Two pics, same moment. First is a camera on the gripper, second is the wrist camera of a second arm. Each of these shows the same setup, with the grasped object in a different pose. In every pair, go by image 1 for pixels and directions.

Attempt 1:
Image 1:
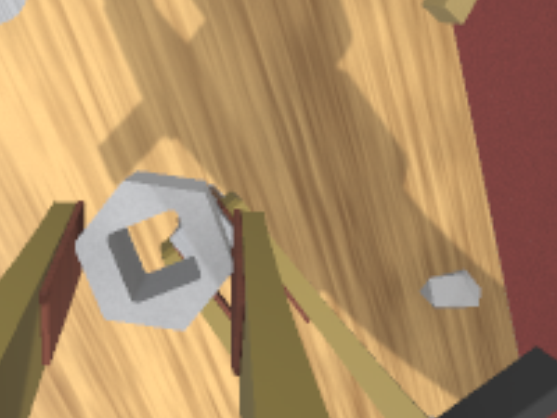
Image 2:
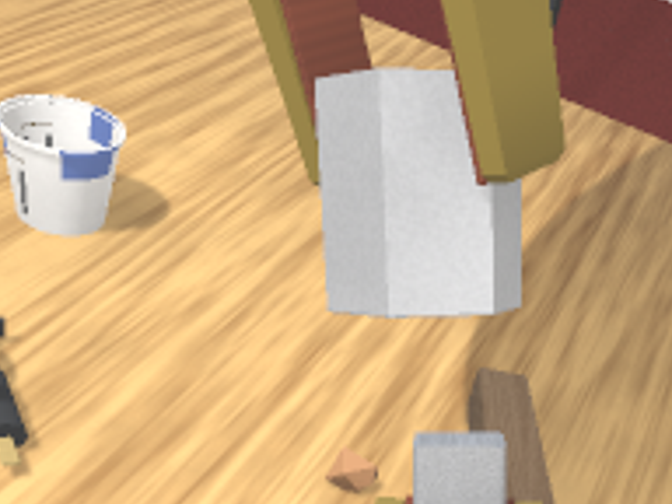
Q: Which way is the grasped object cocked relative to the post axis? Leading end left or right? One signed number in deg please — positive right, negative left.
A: 0
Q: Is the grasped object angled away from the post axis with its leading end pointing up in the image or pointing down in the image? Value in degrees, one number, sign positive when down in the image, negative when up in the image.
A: -3
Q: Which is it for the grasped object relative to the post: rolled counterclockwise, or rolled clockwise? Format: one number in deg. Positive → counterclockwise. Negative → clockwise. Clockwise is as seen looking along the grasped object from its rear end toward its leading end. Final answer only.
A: -19
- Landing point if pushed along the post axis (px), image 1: (167, 227)

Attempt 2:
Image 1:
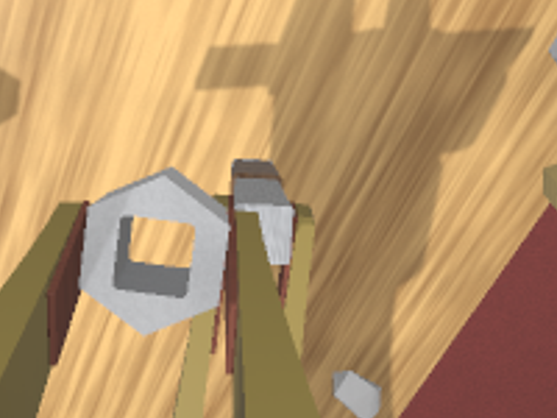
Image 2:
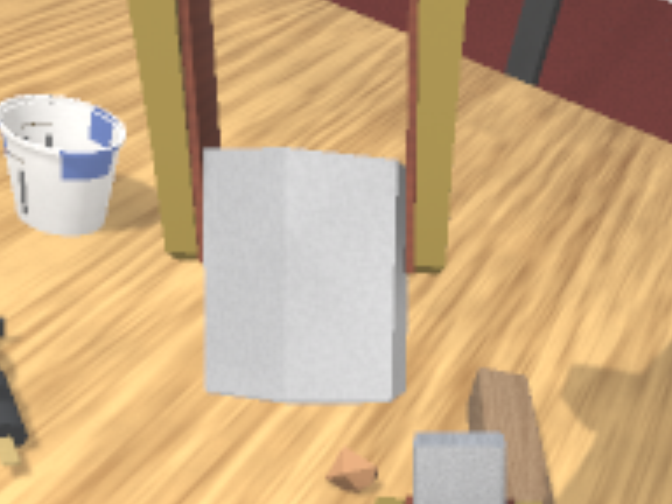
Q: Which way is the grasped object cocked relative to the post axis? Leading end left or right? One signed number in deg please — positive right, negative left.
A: -2
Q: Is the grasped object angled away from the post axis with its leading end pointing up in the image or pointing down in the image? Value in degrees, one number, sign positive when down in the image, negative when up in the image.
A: 1
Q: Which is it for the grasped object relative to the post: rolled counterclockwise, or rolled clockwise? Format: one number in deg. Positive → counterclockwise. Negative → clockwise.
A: -5
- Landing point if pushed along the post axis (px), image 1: (165, 229)

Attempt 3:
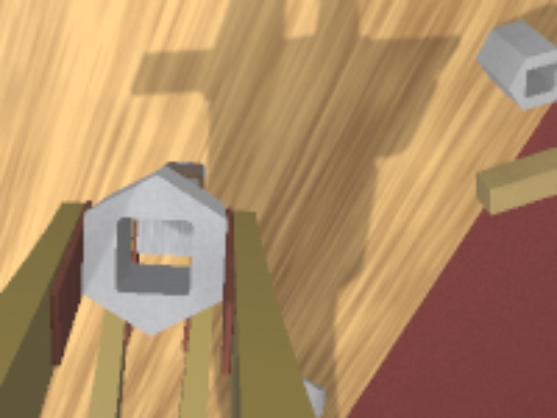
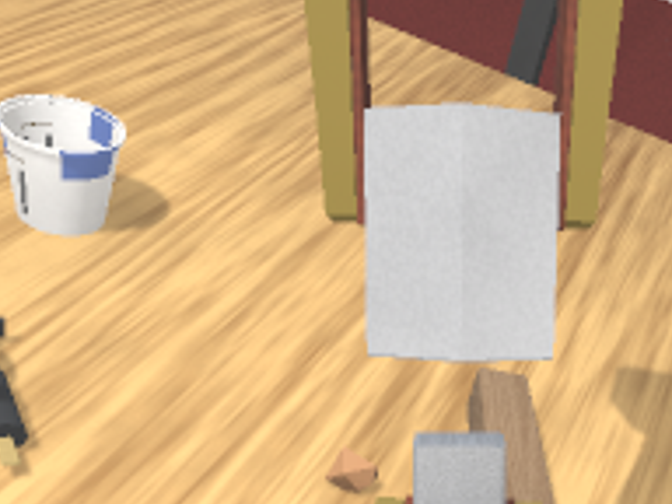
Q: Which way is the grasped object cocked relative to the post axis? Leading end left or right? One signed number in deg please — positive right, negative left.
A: 0
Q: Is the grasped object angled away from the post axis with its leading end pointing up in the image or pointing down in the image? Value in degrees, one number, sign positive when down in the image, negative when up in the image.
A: 0
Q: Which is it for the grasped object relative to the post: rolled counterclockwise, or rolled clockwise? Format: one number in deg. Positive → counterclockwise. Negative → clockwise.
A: 0
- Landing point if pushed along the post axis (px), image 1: (166, 226)

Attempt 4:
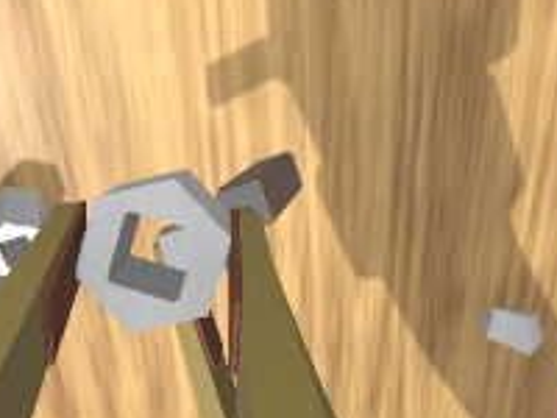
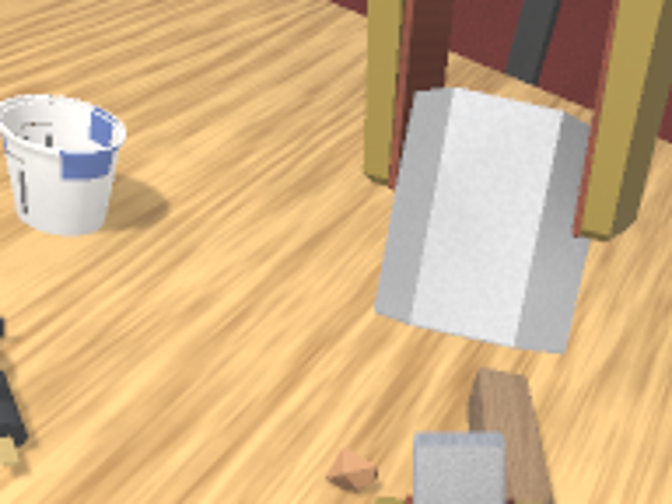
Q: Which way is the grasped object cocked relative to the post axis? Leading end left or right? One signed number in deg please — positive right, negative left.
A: -10
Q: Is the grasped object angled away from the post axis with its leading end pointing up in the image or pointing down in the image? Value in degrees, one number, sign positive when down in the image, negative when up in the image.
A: 4
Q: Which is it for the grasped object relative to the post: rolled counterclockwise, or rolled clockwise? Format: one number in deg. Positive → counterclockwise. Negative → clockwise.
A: -36
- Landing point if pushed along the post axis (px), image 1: (185, 221)
